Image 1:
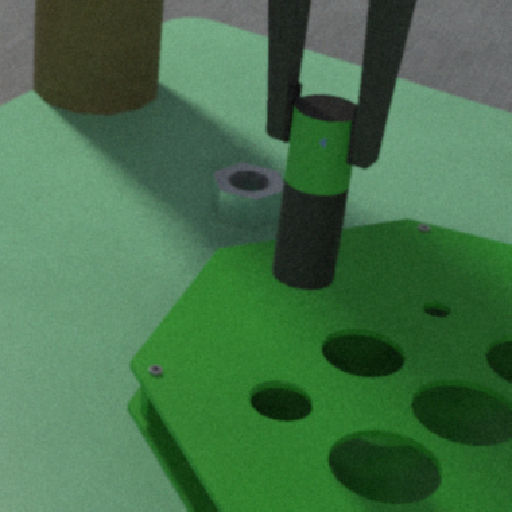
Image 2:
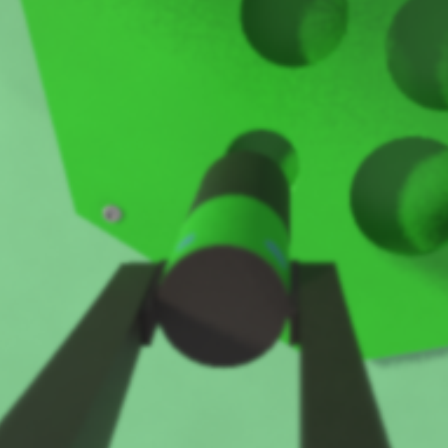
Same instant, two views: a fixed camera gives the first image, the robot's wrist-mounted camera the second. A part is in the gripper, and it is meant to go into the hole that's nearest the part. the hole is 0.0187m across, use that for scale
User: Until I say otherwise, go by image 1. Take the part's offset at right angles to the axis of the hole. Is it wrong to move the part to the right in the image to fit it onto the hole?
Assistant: Yes

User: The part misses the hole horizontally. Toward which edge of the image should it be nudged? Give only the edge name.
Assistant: left

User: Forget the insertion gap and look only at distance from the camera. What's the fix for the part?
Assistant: Move it toward the camera.

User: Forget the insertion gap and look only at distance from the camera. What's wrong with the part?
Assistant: Too far from the camera.

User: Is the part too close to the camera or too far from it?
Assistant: Too far

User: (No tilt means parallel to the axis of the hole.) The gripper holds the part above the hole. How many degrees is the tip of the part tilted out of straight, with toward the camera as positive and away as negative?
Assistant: +2°

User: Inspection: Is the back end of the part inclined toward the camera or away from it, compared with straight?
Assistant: The back end is inclined 2° away from the camera.

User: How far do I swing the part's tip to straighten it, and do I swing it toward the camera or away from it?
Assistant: 2°, away from the camera
